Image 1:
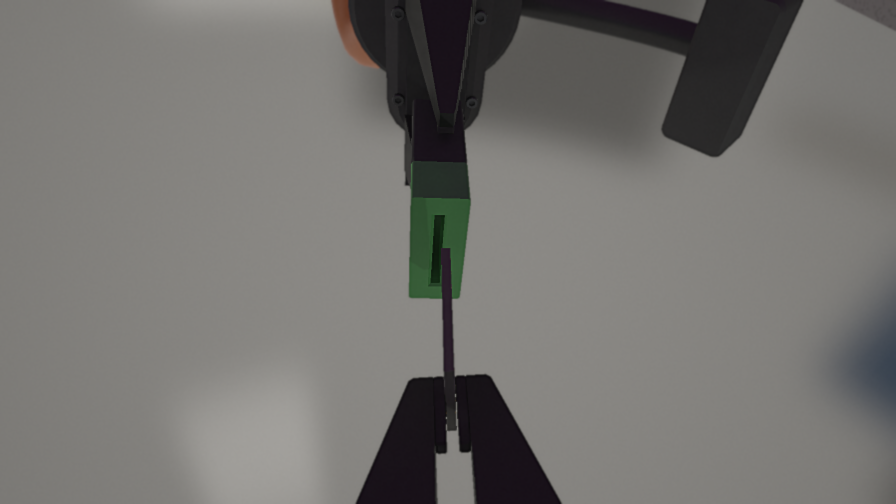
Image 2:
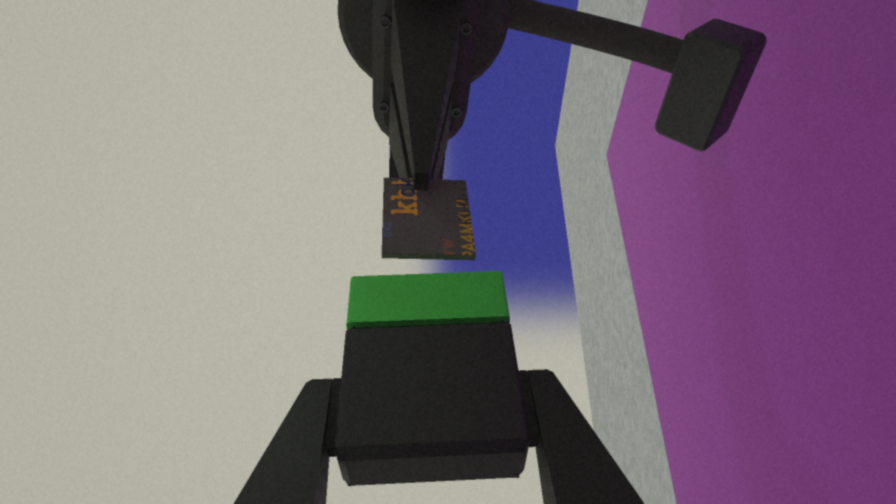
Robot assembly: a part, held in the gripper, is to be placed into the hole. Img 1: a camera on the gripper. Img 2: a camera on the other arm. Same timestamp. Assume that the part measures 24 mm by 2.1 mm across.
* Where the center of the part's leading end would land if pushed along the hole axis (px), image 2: x=430, y=287
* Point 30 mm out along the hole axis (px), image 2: x=424, y=213
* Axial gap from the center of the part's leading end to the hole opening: 10 mm
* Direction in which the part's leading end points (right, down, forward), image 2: [0.06, 0.69, -0.72]

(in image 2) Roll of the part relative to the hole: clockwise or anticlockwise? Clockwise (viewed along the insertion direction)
Anticlockwise
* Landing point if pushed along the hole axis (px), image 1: x=446, y=251

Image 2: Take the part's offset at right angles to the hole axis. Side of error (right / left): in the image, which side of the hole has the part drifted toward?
Right

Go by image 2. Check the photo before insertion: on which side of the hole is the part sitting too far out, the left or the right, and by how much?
The right, 1 mm
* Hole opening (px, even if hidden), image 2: x=427, y=293

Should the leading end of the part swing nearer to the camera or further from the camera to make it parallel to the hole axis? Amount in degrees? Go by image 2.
0°

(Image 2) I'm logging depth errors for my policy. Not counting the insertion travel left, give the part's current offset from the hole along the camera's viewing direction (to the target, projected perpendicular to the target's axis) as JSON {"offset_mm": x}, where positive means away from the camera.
{"offset_mm": -2}

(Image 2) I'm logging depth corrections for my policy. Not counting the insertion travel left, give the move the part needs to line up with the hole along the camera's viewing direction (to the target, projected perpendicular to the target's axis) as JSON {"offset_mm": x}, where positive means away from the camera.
{"offset_mm": 2}
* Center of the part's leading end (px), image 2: x=429, y=257
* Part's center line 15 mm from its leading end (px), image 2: x=426, y=218
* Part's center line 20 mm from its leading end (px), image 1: x=449, y=353
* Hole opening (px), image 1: x=437, y=252
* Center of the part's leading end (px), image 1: x=447, y=282
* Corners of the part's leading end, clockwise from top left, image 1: x=440, y=247, x=450, y=247, x=452, y=313, x=444, y=313
